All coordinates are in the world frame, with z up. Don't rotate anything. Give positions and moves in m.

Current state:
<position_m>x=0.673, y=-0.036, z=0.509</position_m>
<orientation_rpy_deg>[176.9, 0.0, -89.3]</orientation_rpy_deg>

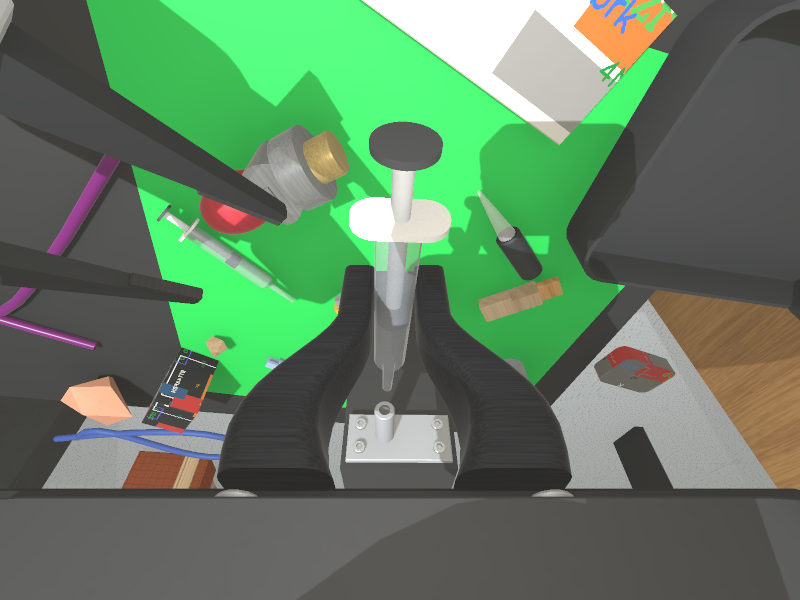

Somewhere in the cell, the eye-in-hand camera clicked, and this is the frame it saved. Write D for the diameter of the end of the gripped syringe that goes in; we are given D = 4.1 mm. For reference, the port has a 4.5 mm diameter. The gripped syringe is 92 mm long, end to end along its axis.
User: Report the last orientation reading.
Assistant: [176.9, 0.0, -89.3]
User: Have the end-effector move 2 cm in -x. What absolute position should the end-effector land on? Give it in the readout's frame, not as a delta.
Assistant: x=0.653, y=-0.036, z=0.509
